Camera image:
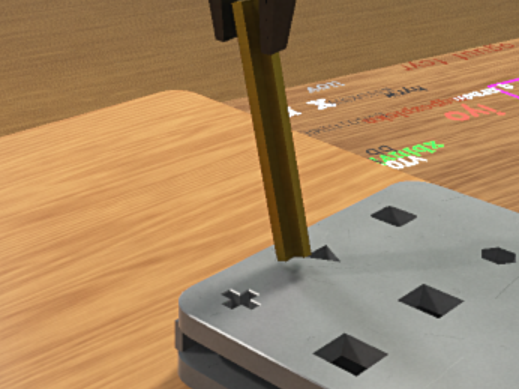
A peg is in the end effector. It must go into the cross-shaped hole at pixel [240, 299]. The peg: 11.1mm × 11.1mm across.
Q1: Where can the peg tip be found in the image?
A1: x=293, y=255
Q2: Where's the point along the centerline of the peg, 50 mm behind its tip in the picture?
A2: x=264, y=83
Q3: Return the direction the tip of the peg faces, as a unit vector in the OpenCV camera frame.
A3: [0.22, 0.90, 0.39]
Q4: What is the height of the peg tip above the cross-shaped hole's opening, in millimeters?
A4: 4.0 mm
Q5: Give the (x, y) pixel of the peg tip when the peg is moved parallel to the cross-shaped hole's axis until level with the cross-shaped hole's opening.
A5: x=292, y=266
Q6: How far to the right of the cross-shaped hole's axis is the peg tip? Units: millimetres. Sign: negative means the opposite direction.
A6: 14.3
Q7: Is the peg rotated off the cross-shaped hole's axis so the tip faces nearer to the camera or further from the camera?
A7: nearer
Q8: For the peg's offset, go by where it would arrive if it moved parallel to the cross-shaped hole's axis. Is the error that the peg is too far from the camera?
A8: Yes
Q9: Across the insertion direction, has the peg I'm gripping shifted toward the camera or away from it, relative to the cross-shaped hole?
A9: It has shifted away from the camera.
